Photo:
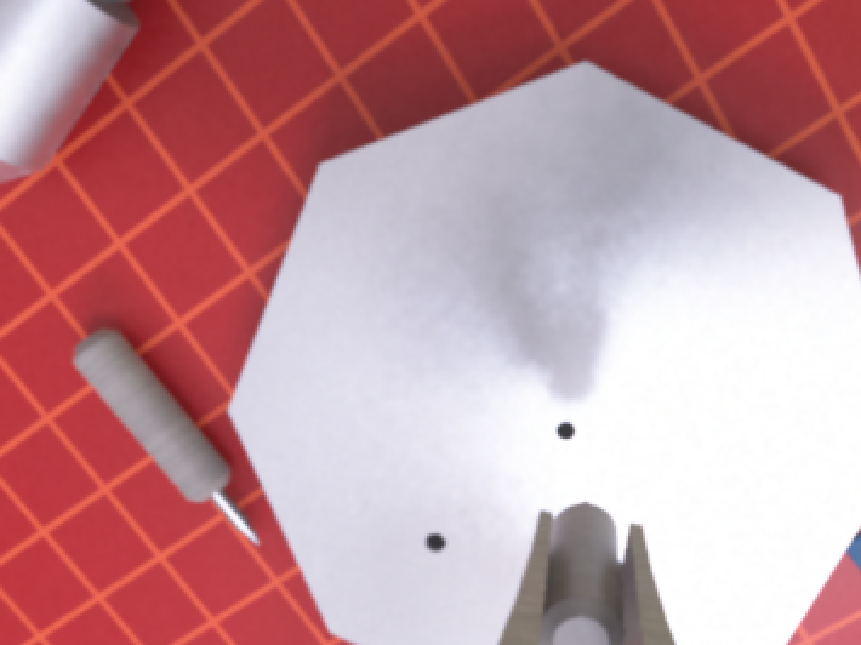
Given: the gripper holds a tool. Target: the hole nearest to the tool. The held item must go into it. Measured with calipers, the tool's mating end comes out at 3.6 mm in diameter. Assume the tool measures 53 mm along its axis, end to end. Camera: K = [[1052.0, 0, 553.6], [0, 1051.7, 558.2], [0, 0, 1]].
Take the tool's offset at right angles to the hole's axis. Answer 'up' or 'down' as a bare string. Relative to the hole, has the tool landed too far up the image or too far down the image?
down
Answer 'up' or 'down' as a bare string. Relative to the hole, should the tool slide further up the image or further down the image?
up
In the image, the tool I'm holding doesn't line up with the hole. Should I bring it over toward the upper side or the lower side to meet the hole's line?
upper
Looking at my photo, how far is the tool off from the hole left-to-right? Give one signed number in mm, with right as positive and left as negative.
+4.5 mm
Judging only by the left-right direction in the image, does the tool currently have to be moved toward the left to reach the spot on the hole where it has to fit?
Yes
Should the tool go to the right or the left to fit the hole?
It should go to the left.
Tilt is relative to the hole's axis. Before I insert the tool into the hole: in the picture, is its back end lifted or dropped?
Dropped
